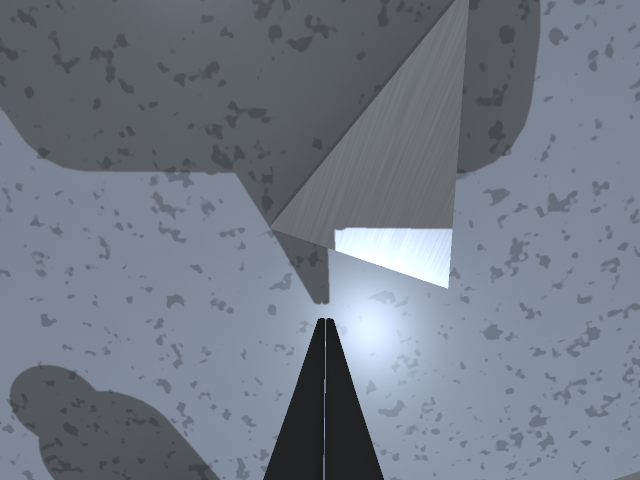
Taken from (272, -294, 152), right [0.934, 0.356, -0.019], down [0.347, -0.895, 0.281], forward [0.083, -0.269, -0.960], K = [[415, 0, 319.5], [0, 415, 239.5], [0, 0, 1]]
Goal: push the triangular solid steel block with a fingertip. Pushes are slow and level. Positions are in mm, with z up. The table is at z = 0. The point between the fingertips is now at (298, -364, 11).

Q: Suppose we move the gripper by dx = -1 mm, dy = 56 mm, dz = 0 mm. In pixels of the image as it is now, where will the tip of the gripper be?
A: (382, 185)

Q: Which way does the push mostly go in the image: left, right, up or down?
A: up

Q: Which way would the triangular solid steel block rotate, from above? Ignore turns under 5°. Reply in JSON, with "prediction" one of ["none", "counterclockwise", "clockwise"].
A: {"prediction": "none"}
